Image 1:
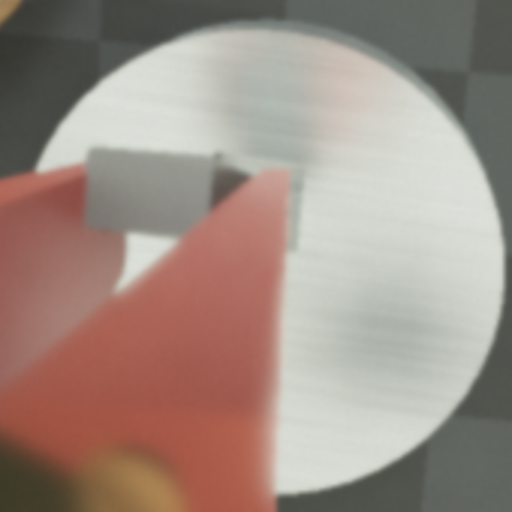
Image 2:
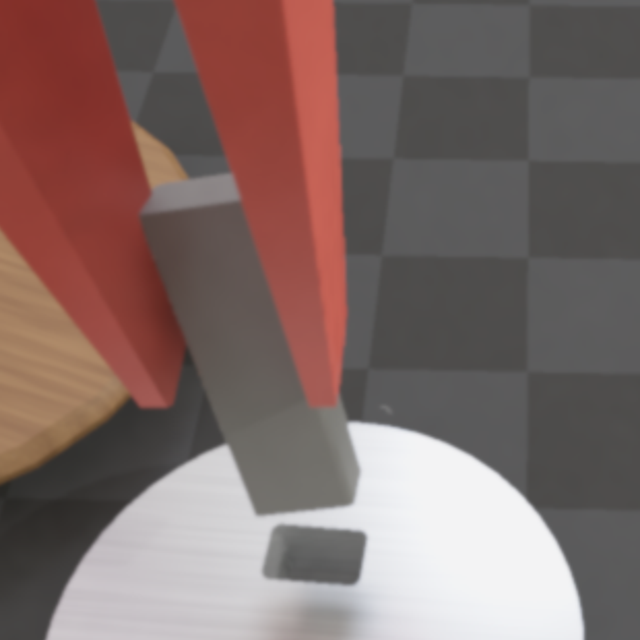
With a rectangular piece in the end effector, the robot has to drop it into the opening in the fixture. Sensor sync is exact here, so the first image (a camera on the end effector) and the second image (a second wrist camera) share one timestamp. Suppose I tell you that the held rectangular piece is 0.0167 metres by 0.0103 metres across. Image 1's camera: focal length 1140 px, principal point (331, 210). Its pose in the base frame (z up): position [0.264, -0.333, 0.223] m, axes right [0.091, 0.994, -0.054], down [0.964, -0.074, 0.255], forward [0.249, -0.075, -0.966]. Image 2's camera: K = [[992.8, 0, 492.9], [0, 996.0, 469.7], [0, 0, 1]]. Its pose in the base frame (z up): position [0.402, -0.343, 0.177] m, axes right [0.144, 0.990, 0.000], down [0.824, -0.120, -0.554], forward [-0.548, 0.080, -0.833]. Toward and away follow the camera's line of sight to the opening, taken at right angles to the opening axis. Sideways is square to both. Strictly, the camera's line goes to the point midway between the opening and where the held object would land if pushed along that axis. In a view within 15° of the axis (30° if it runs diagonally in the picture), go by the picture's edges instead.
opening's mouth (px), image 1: (254, 188)
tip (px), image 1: (251, 219)
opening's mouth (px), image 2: (315, 554)
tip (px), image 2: (308, 491)
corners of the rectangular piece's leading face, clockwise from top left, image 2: (266, 477), (362, 466), (354, 506), (252, 517)
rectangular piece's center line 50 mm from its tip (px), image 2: (208, 200)
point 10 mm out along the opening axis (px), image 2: (306, 525)
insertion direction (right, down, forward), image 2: [0.00, 0.55, 0.83]
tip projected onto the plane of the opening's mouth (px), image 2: (327, 554)
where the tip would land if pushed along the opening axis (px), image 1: (265, 189)
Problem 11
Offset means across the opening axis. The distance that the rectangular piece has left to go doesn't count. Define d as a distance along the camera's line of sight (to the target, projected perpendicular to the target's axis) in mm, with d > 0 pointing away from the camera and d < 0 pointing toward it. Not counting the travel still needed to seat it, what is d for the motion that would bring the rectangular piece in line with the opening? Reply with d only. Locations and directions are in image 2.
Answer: 0.8
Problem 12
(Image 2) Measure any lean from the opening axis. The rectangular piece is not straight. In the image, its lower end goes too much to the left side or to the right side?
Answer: right
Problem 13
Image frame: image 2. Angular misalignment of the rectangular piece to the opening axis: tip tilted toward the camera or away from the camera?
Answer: toward
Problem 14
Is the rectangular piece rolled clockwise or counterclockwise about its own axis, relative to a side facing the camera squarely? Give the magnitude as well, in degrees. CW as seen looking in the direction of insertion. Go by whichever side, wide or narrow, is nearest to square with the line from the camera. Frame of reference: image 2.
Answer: clockwise, 21 degrees
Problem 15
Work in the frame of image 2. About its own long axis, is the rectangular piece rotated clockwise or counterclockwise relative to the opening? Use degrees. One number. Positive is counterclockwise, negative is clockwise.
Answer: 5
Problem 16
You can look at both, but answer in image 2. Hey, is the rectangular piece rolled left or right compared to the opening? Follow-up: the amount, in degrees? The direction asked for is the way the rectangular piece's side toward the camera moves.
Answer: right, 5 degrees
